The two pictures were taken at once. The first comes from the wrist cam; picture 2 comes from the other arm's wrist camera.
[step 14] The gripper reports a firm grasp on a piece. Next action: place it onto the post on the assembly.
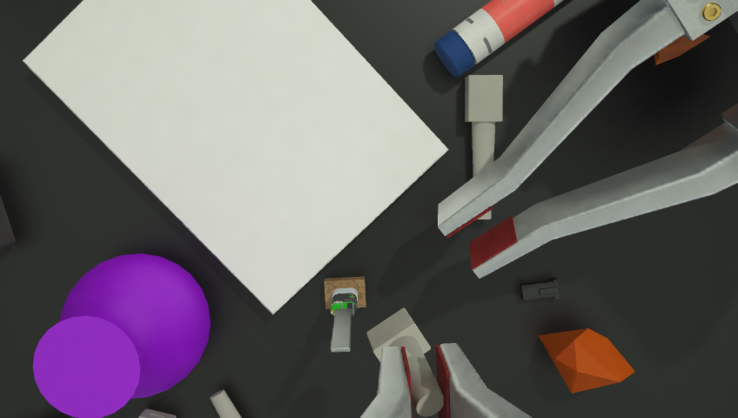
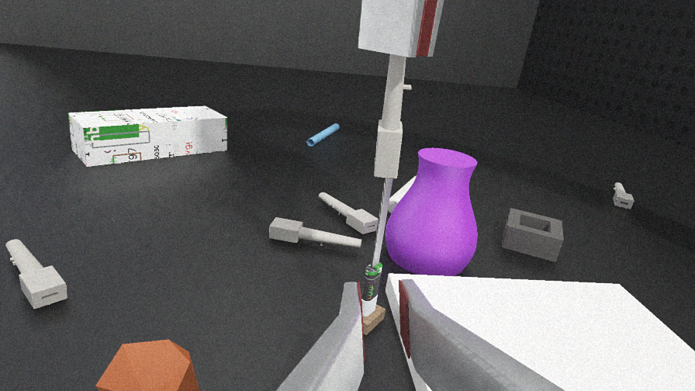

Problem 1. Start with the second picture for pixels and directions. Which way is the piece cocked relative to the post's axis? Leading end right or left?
Right

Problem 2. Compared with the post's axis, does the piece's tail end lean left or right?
Left

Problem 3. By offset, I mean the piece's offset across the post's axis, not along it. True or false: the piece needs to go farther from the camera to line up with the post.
True

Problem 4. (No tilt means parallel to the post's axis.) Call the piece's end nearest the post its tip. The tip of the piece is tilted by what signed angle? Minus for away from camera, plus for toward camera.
-5°

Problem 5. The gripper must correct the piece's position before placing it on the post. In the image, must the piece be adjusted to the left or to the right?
To the right

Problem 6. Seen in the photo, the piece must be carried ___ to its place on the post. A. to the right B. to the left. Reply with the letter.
A

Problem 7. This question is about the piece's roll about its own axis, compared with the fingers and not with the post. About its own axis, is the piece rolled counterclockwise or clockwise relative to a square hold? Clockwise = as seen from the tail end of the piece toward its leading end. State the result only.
Counterclockwise

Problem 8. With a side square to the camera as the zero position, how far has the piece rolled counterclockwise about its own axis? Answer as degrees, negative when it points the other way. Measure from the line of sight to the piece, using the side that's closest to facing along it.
+2

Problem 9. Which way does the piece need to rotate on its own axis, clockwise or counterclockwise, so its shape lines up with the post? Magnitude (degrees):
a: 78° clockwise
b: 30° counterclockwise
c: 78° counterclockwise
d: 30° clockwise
d

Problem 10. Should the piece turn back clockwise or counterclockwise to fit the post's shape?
clockwise
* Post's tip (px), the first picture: (340, 350)
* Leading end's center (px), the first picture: (392, 331)
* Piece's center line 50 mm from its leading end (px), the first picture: (422, 388)
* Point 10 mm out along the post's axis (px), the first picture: (339, 360)
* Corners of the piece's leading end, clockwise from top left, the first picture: (365, 332), (404, 306), (419, 330), (381, 356)
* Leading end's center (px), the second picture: (385, 170)
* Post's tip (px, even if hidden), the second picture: (391, 165)
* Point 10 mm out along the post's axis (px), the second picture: (394, 144)
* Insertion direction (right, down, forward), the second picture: [-0.12, 0.92, 0.38]
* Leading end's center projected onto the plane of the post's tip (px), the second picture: (384, 178)
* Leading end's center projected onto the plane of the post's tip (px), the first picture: (392, 328)

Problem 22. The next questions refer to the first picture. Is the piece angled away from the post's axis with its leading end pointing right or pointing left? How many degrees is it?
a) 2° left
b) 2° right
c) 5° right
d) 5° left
d
